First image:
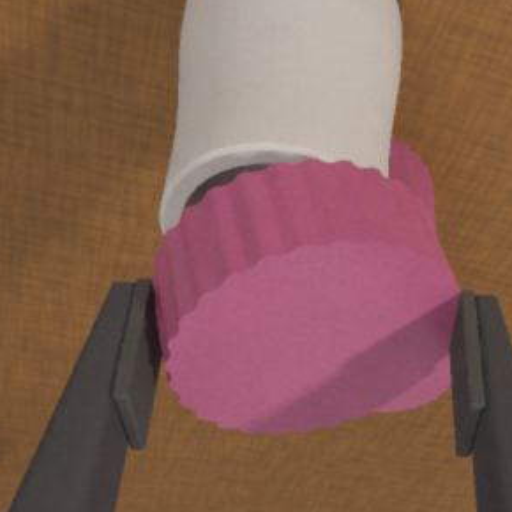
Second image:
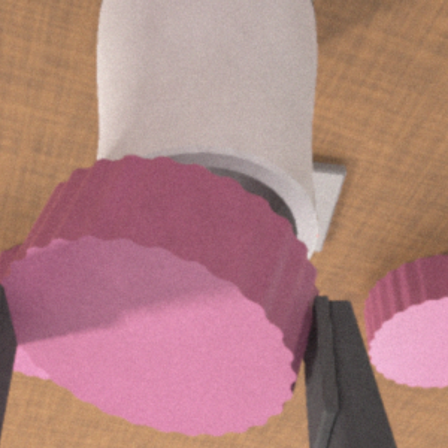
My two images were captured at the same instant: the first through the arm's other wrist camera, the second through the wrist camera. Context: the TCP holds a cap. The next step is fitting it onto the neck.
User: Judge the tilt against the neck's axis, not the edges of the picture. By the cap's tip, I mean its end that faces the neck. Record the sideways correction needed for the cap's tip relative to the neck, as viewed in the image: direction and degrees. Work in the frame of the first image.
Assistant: Right, 15°
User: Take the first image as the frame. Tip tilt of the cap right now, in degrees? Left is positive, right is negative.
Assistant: +15°
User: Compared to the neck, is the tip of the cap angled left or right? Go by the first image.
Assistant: Left.
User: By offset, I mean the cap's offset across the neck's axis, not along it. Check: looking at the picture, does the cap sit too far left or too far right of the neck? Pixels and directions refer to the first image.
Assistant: Too far right
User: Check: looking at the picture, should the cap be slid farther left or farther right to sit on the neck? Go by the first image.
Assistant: Farther left
